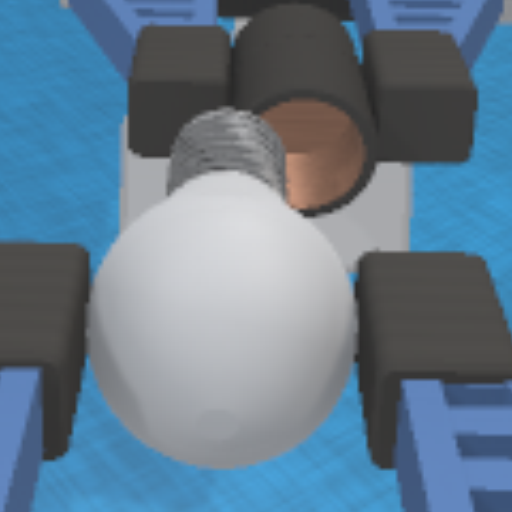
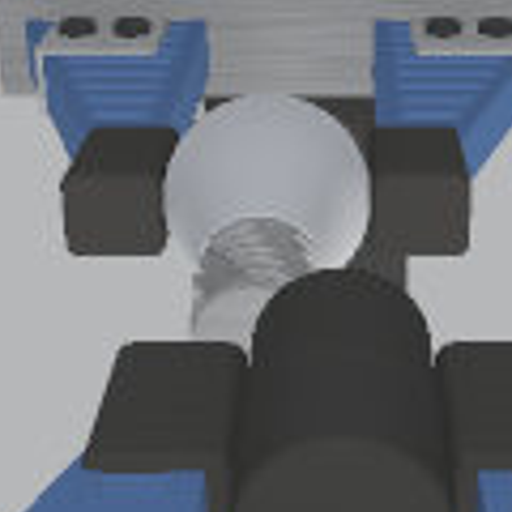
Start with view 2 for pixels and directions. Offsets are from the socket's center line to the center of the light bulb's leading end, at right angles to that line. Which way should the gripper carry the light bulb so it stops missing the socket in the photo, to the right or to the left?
It should carry it to the right.
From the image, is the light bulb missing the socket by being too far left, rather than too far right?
Yes
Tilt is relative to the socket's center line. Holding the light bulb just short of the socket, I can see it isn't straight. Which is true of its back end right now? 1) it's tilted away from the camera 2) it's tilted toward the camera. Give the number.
2
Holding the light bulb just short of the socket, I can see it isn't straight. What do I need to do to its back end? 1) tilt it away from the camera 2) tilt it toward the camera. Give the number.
1
